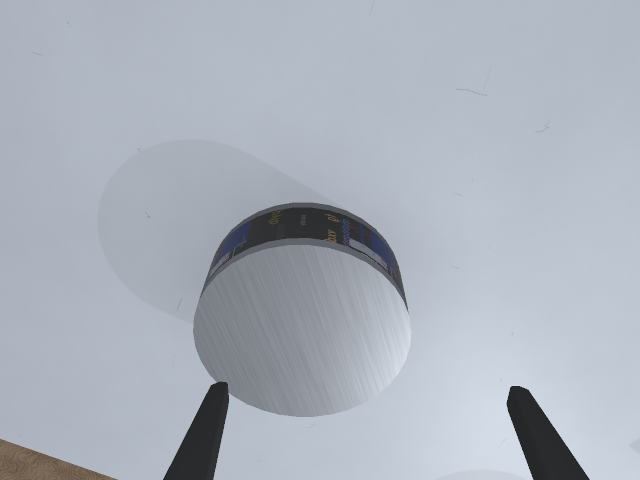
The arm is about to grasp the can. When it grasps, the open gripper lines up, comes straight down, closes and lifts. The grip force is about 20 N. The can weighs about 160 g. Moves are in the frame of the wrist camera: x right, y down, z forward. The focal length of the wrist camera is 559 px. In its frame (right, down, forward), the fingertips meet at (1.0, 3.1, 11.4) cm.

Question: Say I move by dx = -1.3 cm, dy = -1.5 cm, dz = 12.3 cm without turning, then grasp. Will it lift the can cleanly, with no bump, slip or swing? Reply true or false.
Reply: false
